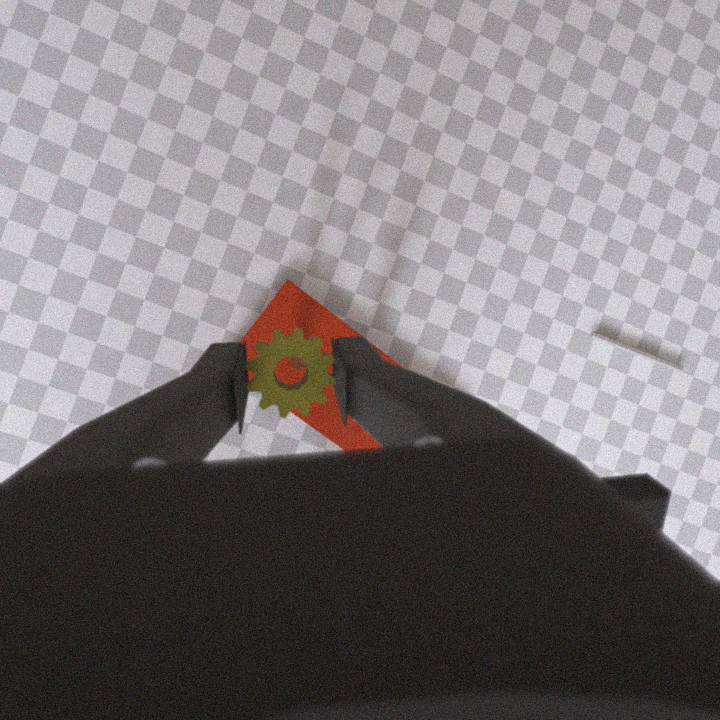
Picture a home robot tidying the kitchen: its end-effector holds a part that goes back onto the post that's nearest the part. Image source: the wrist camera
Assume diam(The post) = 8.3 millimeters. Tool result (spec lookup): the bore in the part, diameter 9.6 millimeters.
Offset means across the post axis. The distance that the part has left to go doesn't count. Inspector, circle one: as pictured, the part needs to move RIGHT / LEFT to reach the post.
Right

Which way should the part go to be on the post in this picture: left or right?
right
